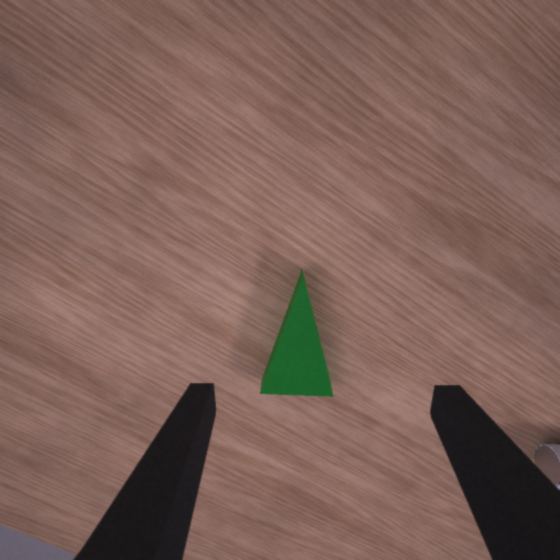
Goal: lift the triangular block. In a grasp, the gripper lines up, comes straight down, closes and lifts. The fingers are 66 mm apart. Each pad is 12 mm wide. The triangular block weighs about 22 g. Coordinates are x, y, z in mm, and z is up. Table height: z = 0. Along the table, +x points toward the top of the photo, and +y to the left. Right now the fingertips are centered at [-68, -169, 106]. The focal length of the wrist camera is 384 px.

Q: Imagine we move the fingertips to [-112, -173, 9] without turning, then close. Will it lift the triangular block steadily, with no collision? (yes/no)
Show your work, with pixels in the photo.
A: Open fingertips: [256, 348] and [369, 348]
Their height above the table: 9 mm
Way in: clear.
The fingers overlap it by 6 mm from their tips.
Width at the pads: 30 mm
Once gripped, the pads press on it about 15° from head-on.
Weight: about 22 g
Center of mass: [298, 352], 4 mm horizontally from the middle of where it's gripped
The pads can hold that.
Answer: yes

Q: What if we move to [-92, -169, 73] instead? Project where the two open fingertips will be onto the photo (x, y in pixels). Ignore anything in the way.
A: [233, 392] and [395, 394]

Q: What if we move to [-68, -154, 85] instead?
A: [185, 357] and [370, 358]

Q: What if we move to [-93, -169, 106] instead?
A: [219, 456] and [420, 459]
